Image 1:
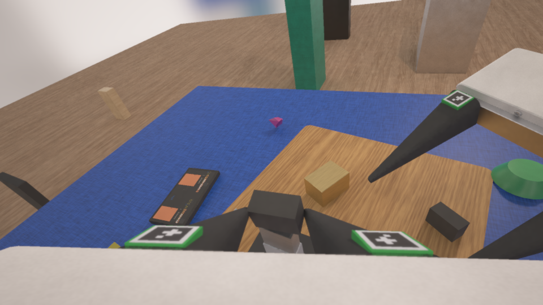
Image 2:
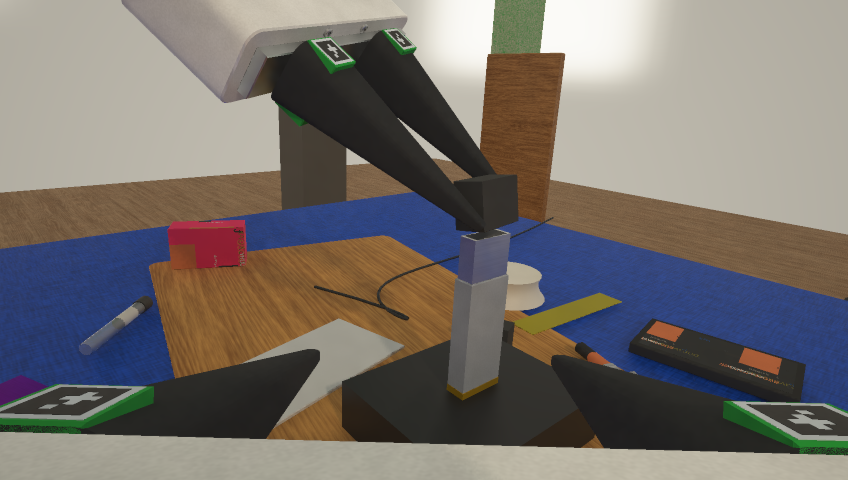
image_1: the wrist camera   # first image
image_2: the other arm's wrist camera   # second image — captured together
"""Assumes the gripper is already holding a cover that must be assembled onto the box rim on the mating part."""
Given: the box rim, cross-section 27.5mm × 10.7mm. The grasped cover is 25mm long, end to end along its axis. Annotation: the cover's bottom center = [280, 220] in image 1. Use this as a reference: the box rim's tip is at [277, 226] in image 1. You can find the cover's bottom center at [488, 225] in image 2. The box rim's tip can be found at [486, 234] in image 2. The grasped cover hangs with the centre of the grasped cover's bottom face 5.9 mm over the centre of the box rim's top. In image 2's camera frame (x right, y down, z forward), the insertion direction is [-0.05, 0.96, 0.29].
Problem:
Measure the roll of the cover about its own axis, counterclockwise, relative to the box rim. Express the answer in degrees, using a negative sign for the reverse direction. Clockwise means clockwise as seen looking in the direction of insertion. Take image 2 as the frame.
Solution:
10.1
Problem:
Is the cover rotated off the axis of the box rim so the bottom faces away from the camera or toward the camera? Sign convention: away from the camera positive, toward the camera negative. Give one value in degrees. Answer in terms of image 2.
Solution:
-4.2
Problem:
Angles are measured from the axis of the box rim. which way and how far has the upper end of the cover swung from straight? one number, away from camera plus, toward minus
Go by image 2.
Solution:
+4.2°
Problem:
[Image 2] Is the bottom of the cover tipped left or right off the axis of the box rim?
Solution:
Right
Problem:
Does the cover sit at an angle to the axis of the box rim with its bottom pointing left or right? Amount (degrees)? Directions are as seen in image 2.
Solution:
Right, 7.4°
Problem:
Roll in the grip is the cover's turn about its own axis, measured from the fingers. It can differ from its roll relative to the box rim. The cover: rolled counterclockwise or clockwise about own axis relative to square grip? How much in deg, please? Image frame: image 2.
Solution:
Clockwise, 14.3°
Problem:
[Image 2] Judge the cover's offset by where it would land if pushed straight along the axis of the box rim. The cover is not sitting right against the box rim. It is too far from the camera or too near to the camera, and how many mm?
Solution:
Too near to the camera, by 3.7 mm.
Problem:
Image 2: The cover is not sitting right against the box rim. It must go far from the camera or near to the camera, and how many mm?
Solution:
Far from the camera, by 3.7 mm.
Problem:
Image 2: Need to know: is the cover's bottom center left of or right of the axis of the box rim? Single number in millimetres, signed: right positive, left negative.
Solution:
0.6
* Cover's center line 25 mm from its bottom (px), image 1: [273, 203]
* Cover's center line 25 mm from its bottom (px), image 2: [486, 177]
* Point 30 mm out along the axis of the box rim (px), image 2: [491, 178]
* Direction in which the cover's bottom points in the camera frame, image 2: [0.07, 0.98, 0.20]
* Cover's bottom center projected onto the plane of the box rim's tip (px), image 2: [487, 236]
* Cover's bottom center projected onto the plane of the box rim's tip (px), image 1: [281, 224]
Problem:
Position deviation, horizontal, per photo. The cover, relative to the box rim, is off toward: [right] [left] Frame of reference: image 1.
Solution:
Right
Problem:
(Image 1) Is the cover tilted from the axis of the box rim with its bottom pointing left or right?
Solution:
Right
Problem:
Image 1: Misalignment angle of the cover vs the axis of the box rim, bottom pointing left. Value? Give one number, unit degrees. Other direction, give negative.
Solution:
-4.0
